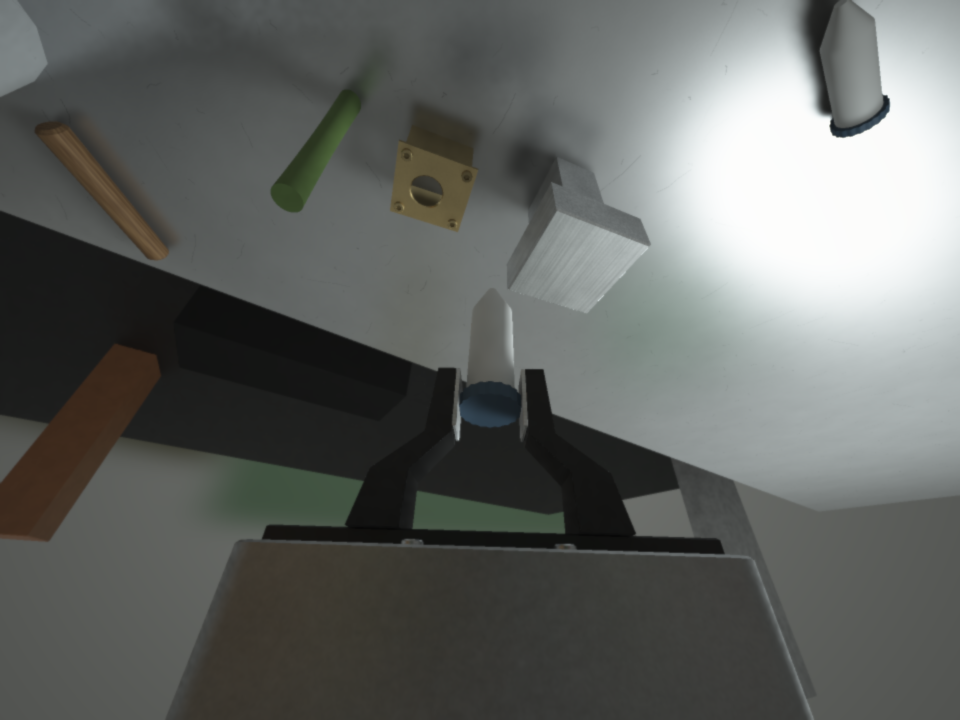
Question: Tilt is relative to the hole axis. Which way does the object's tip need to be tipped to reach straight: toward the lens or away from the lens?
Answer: Toward the lens, by 5.4°.

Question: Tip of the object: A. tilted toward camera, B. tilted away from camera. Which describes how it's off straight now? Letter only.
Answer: B

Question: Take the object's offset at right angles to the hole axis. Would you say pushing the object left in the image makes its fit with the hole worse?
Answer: No

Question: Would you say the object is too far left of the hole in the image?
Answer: No
